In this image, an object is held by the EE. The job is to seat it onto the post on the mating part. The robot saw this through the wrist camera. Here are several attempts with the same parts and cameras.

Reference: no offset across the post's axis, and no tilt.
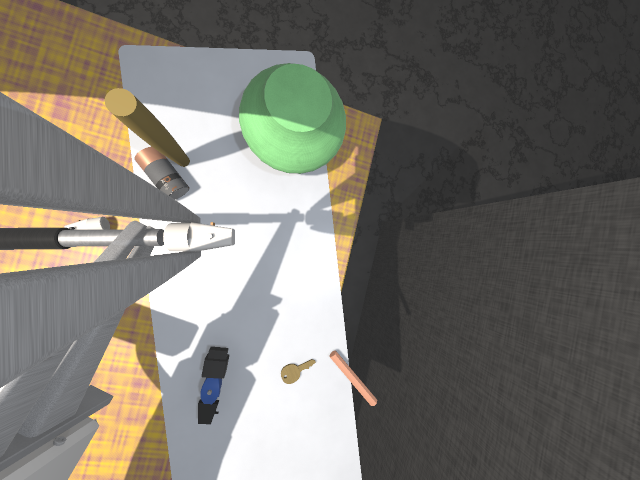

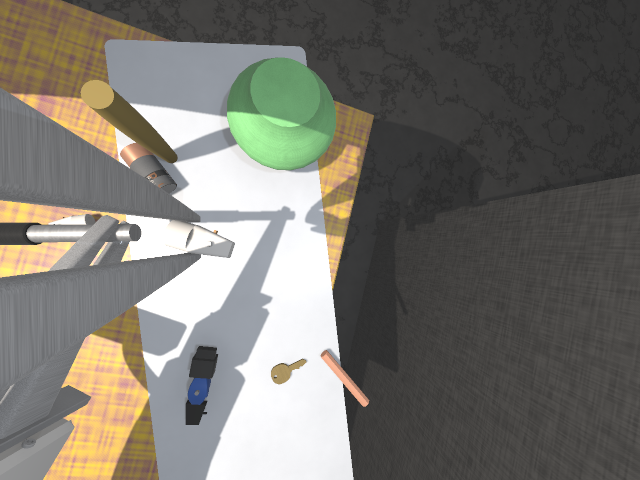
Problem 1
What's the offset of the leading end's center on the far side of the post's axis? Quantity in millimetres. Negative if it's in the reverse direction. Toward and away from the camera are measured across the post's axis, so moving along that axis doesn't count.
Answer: 4
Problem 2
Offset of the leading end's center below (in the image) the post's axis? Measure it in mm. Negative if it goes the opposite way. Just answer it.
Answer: 0
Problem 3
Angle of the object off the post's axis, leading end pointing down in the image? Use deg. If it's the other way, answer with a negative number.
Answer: -17

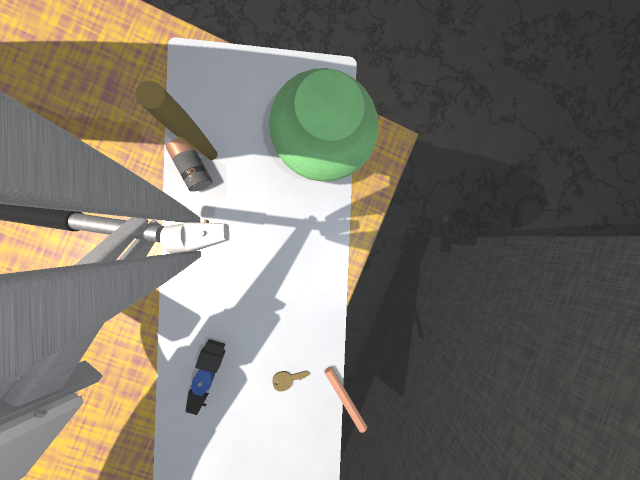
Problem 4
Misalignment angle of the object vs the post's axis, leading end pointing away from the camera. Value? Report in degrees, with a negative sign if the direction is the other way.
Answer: 6
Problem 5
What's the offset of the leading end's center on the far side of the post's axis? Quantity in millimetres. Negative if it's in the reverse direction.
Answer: 3
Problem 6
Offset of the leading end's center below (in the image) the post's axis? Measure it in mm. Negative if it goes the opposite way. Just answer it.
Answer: 2
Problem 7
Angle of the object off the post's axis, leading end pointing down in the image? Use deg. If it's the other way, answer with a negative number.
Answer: 15

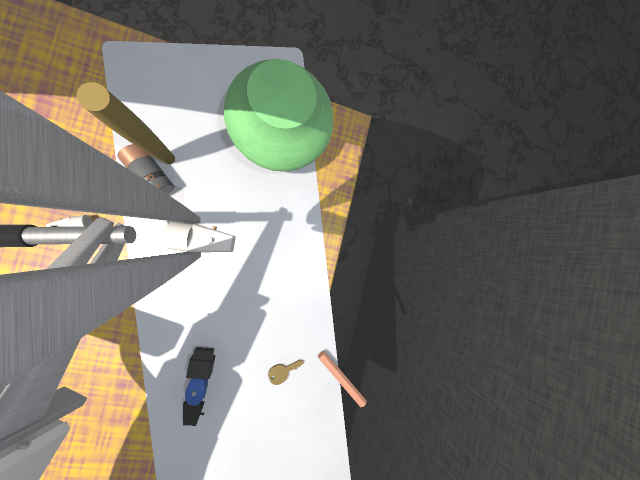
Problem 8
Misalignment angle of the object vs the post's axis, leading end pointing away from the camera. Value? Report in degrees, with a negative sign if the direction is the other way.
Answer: 0
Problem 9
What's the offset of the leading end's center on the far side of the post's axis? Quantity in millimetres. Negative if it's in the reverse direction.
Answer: 4
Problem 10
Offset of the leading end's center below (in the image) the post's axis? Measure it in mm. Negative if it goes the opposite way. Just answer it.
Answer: 0
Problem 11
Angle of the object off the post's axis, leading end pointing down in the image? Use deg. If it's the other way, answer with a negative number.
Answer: -9

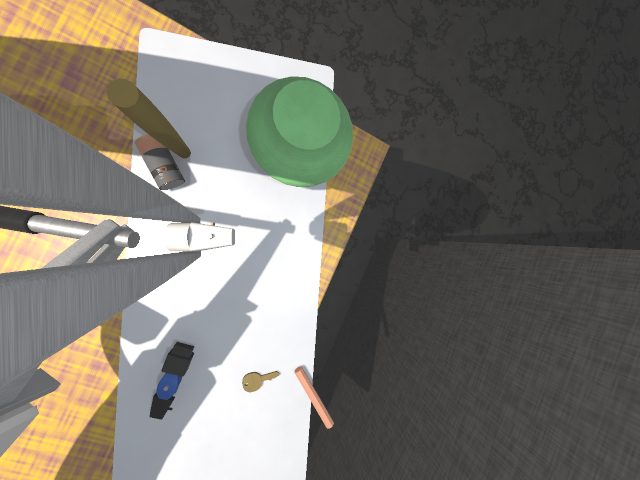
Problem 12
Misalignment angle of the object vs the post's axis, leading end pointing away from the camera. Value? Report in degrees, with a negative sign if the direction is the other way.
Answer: 2
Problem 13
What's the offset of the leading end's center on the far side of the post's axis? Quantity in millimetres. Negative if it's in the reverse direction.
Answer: 1
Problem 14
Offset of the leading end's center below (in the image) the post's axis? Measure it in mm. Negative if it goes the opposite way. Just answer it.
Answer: -5
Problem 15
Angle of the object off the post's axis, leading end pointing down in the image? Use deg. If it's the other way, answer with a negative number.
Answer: 10

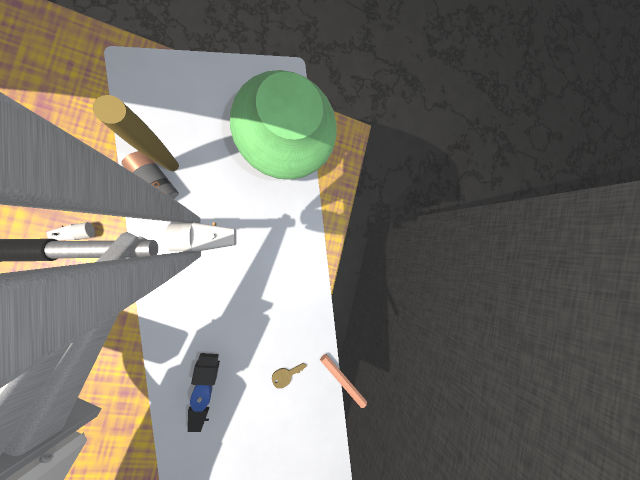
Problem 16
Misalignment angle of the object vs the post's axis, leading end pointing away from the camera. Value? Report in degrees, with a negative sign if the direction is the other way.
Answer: -1
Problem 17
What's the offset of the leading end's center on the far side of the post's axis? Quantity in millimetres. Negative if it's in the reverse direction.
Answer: 0
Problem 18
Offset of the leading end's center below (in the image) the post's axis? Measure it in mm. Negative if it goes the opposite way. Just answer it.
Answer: -6
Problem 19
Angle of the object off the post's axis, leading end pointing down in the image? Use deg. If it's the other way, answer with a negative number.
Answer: 0

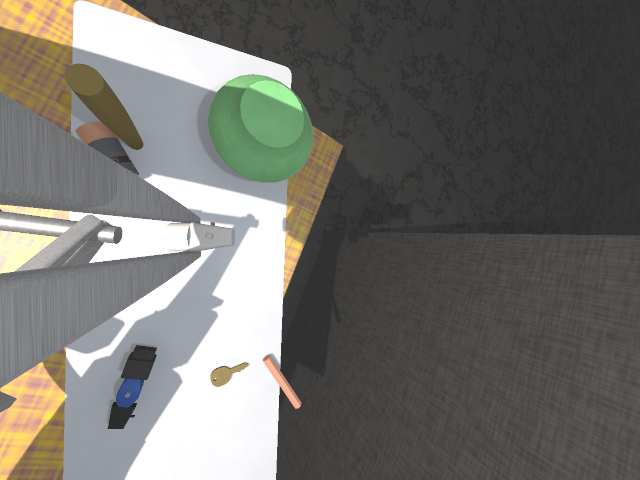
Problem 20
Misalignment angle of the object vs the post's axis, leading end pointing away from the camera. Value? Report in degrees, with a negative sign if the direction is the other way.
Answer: 14
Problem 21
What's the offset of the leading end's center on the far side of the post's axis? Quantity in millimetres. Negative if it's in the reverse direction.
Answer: -3
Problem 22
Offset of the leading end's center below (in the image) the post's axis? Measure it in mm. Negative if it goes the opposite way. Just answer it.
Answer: -2
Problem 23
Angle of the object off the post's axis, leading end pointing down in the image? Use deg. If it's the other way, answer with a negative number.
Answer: 8

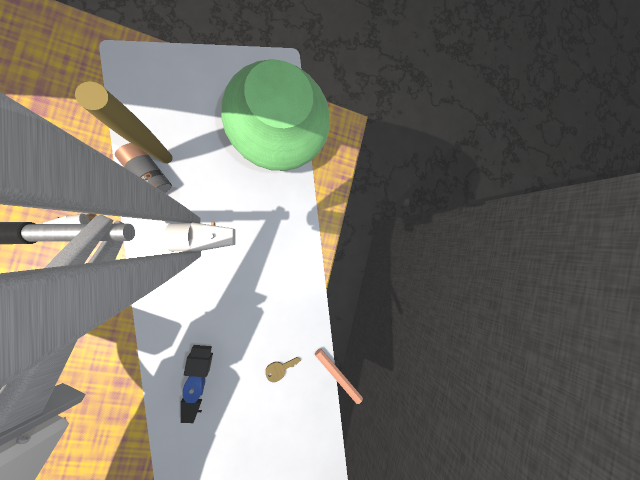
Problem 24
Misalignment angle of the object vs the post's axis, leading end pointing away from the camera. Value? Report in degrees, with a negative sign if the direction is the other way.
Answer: -1
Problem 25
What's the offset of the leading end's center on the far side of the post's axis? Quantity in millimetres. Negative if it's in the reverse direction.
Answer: 1
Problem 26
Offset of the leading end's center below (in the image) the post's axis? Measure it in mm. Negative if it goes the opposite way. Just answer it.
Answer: 3
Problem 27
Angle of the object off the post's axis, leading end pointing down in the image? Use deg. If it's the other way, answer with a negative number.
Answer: 0
